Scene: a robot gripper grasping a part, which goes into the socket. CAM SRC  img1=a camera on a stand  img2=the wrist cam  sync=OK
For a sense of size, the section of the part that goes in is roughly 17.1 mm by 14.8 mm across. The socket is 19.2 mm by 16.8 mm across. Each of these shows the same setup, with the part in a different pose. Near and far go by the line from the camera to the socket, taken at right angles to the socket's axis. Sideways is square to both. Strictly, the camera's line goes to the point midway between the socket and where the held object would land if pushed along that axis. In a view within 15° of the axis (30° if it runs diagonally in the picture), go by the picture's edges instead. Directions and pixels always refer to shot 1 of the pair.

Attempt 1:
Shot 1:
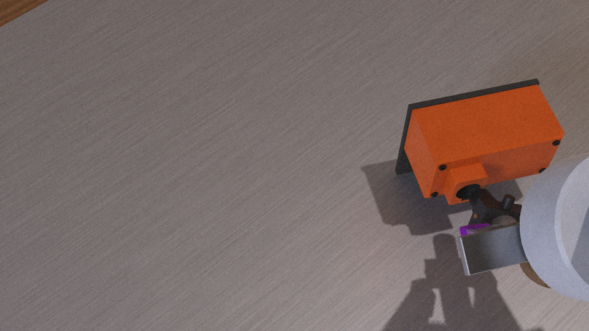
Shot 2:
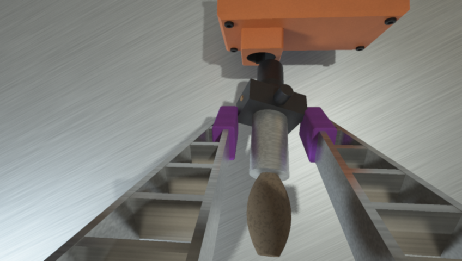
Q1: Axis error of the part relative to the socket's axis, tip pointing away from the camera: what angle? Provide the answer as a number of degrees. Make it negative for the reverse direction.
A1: 28
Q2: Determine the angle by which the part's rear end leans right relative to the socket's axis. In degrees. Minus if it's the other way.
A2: 9
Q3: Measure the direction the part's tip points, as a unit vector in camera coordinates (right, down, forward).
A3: [-0.19, -0.44, 0.88]

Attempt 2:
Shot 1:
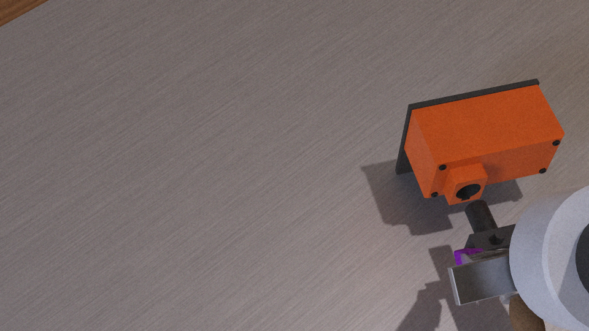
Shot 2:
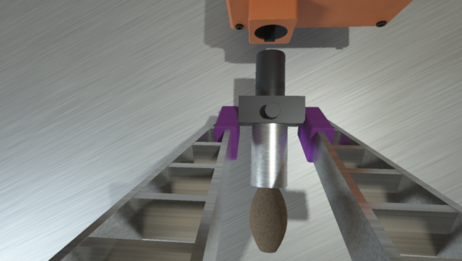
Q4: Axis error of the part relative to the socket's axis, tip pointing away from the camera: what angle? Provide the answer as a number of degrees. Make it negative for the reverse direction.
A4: 0
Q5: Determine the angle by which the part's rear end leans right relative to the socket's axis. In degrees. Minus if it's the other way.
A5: 0
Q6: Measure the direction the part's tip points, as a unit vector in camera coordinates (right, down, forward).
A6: [-0.25, -0.80, 0.54]

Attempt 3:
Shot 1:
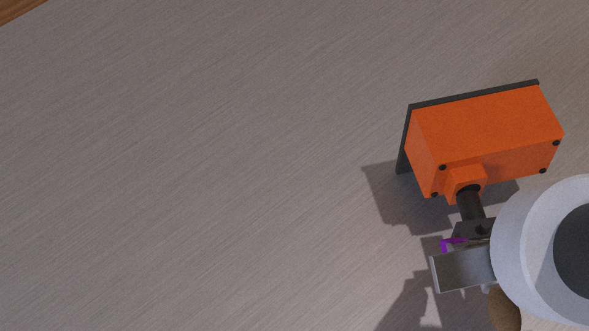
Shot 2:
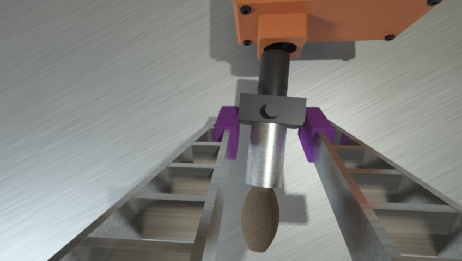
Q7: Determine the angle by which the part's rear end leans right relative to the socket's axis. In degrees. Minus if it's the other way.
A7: -5
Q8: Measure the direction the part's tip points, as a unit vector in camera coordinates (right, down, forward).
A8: [-0.15, -0.82, 0.55]

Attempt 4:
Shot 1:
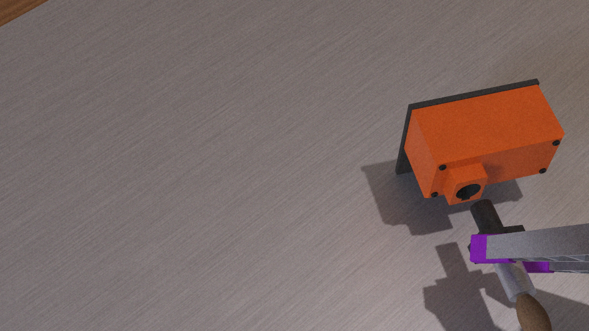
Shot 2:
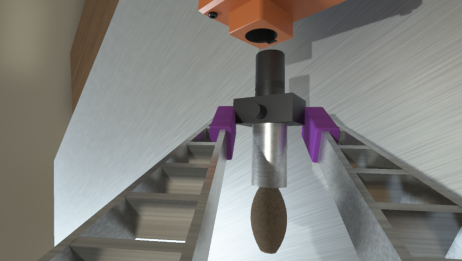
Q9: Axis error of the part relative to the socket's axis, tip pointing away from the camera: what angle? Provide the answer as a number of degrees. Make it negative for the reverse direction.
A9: 0
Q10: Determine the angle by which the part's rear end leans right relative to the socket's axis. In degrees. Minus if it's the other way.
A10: 0
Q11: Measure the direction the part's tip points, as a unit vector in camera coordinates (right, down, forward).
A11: [-0.26, -0.80, 0.55]

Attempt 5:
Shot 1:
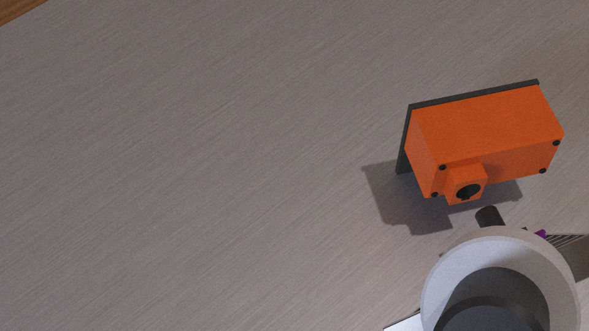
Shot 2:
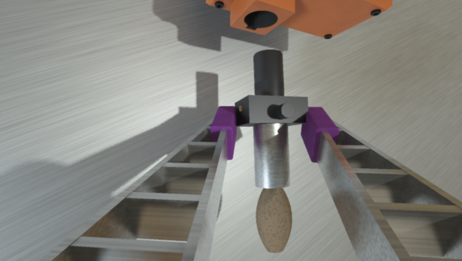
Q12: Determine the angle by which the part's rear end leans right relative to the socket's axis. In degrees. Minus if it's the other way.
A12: 3
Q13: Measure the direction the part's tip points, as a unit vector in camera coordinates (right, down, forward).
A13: [-0.30, -0.78, 0.55]

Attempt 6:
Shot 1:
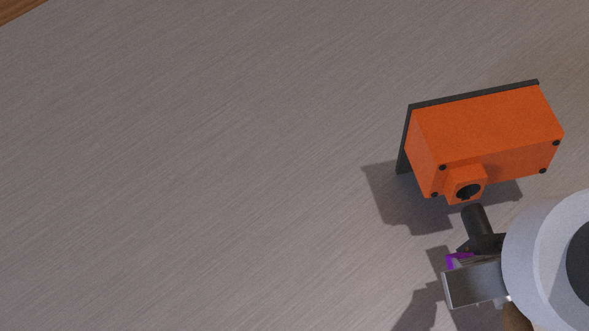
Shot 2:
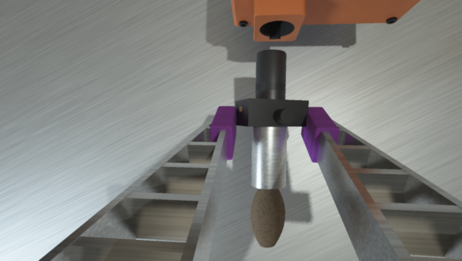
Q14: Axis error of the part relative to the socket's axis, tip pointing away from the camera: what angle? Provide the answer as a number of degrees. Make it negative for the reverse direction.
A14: -6
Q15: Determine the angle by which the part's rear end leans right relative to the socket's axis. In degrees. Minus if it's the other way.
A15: -2
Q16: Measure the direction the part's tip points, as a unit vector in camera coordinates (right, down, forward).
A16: [-0.25, -0.86, 0.44]
